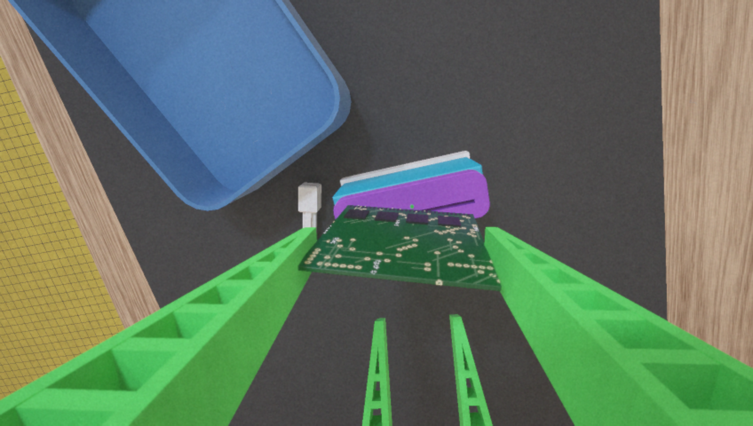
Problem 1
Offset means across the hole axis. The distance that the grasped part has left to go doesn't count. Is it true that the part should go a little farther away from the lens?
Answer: Yes
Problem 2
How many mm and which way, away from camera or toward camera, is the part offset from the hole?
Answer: 3.1 mm toward the camera.
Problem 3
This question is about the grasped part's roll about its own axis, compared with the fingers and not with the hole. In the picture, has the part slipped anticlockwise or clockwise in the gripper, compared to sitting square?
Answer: clockwise
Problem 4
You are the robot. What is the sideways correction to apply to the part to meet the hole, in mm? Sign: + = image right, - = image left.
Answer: +2.1 mm
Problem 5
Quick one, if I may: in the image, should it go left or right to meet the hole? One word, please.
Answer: right
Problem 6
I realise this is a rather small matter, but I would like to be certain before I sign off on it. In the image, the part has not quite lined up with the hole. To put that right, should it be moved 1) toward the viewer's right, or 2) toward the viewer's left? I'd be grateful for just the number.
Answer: 1
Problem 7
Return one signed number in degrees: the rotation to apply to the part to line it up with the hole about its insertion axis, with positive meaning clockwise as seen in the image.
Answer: -15
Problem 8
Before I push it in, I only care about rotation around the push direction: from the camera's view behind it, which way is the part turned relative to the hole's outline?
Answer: Clockwise
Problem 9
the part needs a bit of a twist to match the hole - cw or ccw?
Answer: ccw
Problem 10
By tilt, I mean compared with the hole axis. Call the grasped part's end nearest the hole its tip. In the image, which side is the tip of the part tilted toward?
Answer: Right
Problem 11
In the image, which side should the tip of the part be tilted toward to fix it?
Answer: Left
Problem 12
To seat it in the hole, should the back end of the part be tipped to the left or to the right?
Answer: right
